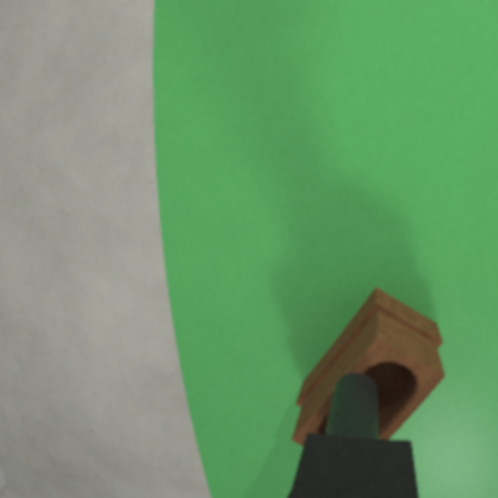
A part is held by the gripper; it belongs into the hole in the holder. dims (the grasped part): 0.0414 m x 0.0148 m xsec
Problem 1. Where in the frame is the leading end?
[352, 422]
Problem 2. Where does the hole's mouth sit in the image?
[365, 412]
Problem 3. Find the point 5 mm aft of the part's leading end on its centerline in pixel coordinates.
[352, 430]
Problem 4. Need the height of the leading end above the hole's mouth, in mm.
3.7
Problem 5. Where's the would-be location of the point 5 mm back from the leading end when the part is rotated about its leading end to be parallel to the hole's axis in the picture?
[351, 430]
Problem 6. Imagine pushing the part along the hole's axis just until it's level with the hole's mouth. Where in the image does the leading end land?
[353, 417]
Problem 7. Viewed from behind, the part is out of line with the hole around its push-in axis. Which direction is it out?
Counterclockwise
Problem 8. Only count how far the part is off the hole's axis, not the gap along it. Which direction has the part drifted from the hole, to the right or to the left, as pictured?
It has drifted to the left.
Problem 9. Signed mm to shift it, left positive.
-4.3 mm
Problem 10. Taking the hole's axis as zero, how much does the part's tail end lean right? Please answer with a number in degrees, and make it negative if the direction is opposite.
0
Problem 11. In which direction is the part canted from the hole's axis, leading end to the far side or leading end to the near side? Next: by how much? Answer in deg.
4° to the far side
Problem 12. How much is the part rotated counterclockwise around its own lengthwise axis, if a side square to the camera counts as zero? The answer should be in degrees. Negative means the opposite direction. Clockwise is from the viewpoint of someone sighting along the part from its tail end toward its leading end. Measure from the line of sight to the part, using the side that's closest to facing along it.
-1
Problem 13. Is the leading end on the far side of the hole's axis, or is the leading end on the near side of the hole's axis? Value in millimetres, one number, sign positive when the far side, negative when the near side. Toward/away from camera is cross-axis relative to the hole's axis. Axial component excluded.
2.5
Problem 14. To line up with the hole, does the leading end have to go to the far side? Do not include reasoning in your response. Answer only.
no
